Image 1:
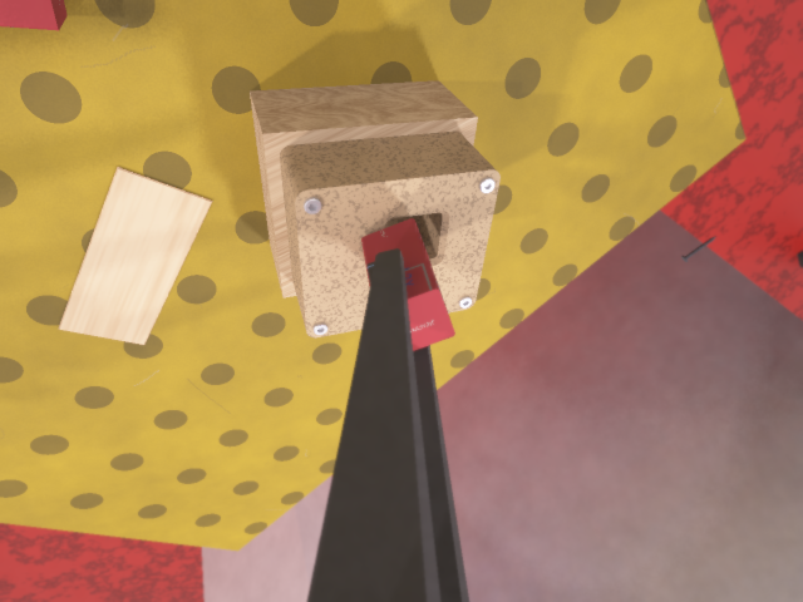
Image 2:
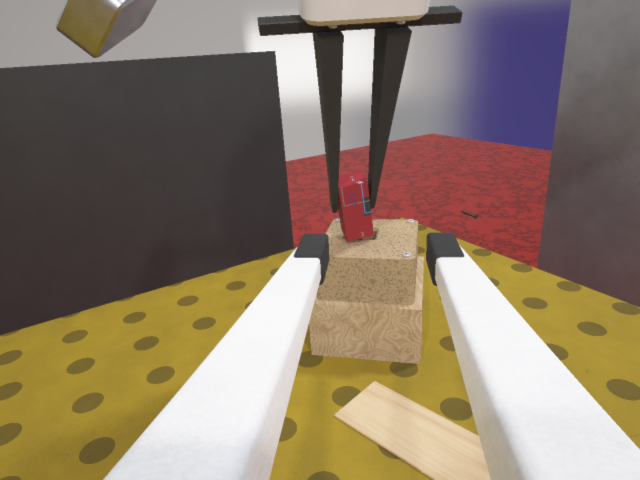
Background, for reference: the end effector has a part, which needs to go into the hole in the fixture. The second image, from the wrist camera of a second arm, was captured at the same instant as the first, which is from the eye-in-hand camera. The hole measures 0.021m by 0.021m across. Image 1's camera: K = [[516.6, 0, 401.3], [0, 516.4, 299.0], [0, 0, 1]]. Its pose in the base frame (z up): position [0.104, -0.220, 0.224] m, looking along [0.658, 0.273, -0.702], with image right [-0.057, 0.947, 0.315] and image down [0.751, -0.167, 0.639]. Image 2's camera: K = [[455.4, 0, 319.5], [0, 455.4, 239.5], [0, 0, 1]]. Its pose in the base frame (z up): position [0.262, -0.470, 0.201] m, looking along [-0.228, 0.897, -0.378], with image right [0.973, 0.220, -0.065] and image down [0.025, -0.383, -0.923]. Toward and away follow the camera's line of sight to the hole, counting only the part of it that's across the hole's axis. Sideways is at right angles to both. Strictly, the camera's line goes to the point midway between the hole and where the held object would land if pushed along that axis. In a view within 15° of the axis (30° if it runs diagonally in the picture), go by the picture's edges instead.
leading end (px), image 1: (396, 249)
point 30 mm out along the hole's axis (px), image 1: (446, 292)
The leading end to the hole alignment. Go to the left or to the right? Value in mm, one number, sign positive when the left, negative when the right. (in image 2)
-2.9
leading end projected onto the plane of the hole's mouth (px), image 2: (357, 238)
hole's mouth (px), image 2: (361, 233)
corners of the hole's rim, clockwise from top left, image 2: (349, 227), (377, 228), (373, 239), (344, 238)
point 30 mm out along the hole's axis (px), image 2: (360, 194)
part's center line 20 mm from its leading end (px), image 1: (404, 282)
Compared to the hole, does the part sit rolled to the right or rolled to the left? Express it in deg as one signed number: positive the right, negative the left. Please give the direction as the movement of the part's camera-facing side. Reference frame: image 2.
+21.2
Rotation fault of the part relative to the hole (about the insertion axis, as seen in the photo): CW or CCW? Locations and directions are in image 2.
CCW
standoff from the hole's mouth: 4.7 mm
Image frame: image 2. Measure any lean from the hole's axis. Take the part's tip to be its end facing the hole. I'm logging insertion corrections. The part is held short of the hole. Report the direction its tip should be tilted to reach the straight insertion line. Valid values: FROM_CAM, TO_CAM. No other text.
TO_CAM
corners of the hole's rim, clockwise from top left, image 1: (390, 222), (445, 214), (439, 260), (388, 268)
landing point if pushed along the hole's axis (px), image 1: (392, 242)
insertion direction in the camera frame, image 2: [0.06, 0.92, 0.38]
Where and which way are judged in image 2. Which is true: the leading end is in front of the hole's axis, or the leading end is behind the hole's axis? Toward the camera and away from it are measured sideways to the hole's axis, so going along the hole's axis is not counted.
in front
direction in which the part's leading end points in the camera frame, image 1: [-0.15, -0.61, 0.78]
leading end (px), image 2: (357, 231)
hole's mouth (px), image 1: (416, 242)
